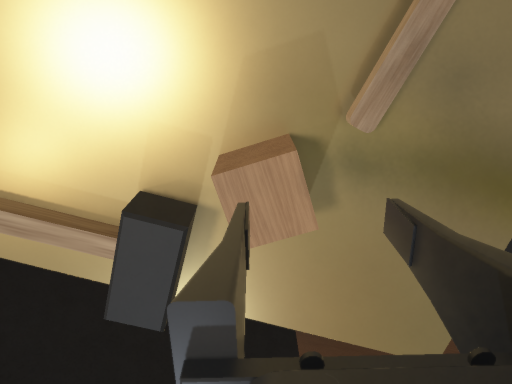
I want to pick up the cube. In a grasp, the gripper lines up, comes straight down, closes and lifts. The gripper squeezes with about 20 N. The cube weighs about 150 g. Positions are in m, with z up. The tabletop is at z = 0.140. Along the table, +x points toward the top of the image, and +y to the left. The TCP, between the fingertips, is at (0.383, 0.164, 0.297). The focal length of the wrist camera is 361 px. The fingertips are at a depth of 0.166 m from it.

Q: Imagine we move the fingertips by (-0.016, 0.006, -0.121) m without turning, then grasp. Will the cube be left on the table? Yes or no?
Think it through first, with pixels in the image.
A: Open fingertips: (244, 175) and (323, 173)
Their height above the table: 0.036 m
Way in: a finger hits the cube at (241, 175).
Answer: Yes

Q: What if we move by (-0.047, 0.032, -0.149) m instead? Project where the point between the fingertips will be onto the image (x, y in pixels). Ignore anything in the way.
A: (250, 199)

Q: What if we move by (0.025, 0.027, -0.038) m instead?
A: (258, 145)

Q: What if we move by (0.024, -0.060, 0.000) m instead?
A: (457, 166)

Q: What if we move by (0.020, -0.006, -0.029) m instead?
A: (321, 159)
